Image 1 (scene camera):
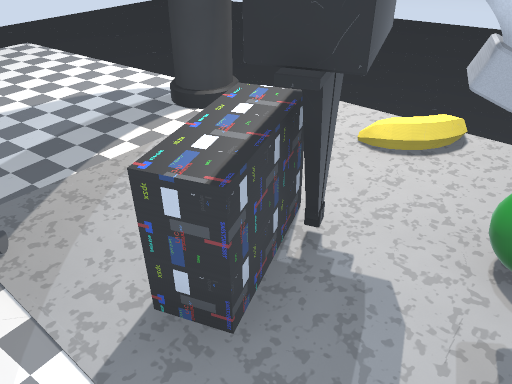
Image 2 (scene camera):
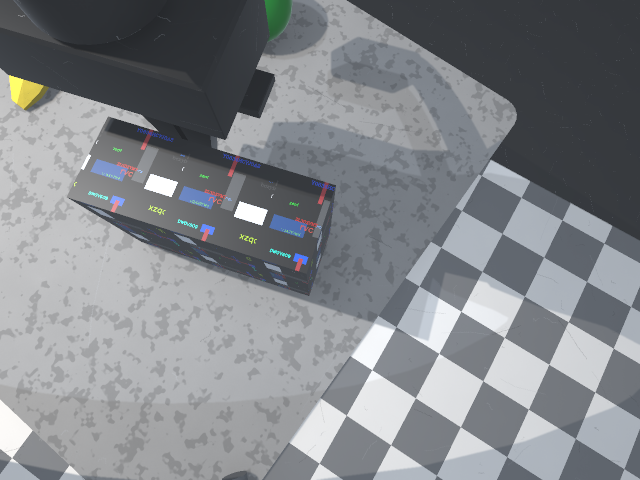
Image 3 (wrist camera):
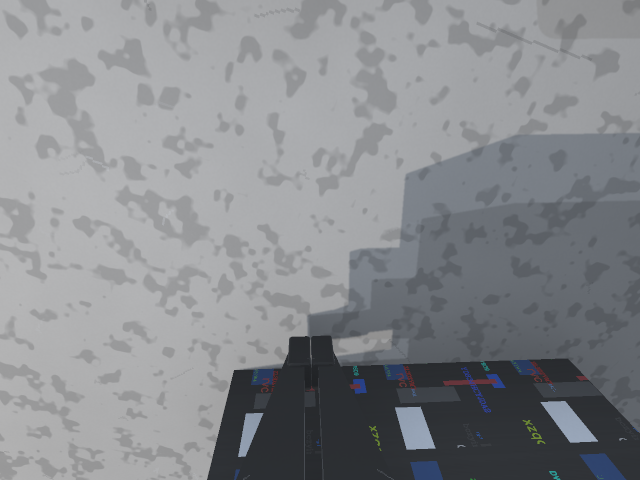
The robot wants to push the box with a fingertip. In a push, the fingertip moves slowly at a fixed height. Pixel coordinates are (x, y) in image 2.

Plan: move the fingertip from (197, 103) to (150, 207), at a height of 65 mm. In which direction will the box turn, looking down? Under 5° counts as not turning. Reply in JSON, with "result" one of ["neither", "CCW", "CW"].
{"result": "CCW"}
